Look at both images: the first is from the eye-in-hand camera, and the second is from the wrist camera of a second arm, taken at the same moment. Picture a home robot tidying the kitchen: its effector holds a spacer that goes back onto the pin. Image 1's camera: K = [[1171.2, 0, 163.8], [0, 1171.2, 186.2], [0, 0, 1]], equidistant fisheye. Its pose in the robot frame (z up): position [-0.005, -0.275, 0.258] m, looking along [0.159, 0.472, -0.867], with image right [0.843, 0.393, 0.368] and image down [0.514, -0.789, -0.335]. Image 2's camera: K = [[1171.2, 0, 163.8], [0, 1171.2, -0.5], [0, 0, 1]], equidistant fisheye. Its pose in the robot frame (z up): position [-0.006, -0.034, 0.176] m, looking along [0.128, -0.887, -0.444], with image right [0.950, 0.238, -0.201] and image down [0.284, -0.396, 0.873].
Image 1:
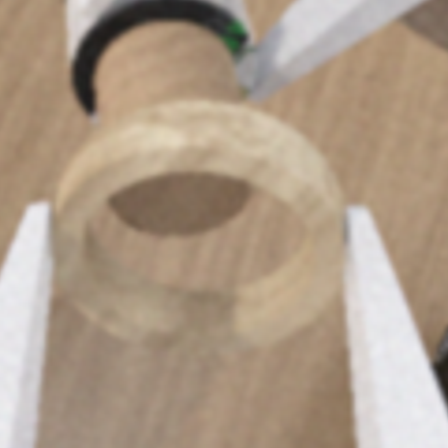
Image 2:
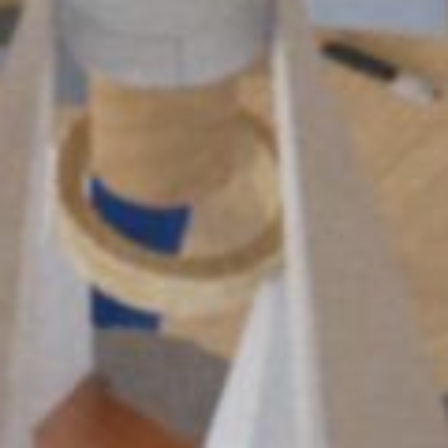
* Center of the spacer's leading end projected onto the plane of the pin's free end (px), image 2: (182, 161)
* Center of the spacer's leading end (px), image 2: (182, 176)
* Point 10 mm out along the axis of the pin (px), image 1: (190, 240)
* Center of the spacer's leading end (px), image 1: (200, 212)
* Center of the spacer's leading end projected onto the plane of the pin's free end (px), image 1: (197, 196)
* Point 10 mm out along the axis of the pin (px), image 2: (164, 208)
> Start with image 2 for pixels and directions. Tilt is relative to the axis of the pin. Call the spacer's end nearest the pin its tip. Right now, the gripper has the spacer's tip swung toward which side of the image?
Right
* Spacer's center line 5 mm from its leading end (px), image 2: (177, 197)
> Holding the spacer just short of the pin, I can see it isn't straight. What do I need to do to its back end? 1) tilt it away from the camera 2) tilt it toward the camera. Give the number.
2
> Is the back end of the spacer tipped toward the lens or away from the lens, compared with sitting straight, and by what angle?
Away from the lens, 5°
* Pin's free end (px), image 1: (182, 188)
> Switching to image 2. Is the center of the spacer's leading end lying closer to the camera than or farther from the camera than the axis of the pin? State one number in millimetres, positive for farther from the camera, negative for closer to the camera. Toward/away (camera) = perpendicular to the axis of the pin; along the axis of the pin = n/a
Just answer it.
0
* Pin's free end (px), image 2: (164, 162)
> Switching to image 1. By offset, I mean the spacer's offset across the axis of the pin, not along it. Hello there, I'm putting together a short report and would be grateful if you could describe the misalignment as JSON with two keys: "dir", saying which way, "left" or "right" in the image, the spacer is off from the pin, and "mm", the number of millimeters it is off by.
{"dir": "right", "mm": 2}
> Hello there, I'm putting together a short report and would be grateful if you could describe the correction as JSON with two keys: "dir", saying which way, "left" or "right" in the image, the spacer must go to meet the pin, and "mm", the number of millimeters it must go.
{"dir": "left", "mm": 2}
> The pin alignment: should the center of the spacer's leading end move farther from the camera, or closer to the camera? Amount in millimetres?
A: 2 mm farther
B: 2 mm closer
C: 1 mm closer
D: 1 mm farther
B
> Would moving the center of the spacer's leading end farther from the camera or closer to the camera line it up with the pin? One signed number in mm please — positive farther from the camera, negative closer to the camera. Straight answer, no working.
-2
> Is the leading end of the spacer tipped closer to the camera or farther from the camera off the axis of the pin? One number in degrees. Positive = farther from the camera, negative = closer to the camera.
2
